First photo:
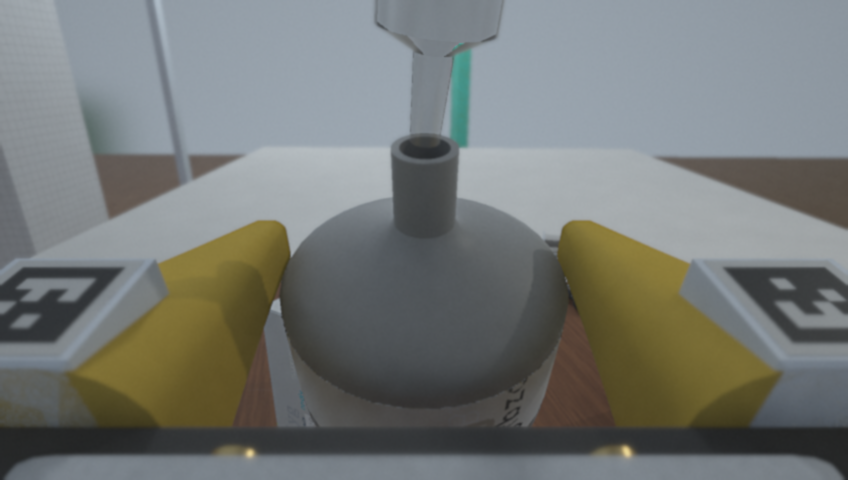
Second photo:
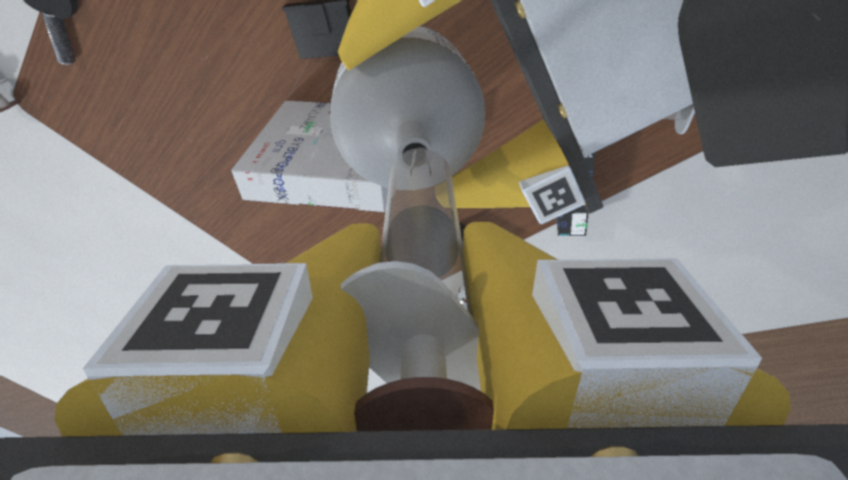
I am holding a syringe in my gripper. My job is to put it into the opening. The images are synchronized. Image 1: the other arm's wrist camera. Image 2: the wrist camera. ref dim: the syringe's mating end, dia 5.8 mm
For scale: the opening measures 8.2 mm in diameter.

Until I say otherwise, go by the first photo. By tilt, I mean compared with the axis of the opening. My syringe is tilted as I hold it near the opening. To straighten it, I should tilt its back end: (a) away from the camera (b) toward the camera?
b
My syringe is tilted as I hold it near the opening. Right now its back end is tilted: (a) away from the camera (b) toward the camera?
a
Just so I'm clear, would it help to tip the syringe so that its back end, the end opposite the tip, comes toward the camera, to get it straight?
Yes
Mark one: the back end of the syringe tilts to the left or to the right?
right
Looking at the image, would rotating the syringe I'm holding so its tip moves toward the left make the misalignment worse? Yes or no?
Yes
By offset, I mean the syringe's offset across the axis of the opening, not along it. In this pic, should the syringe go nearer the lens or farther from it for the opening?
Farther
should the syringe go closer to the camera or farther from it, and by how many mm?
farther from the camera, 1.6 mm
